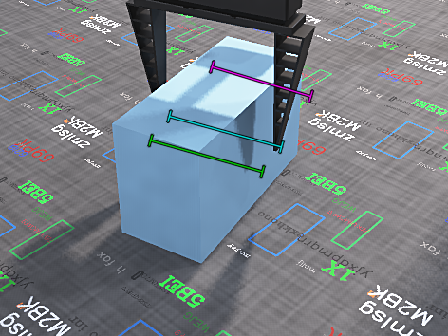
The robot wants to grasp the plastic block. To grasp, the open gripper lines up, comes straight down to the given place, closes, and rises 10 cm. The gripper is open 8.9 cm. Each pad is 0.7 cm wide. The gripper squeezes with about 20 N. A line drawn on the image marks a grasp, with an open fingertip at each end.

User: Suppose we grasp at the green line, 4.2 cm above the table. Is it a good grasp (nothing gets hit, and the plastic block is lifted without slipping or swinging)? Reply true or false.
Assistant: true
